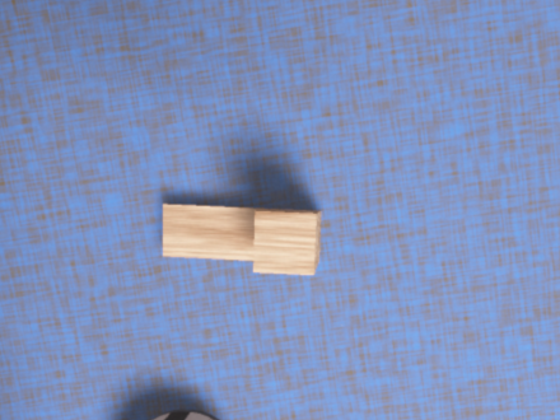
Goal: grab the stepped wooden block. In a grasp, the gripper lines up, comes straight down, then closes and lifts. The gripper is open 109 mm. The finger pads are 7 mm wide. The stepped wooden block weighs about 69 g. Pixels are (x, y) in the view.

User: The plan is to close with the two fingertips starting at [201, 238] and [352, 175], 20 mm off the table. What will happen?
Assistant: It slips out as the fingers close.
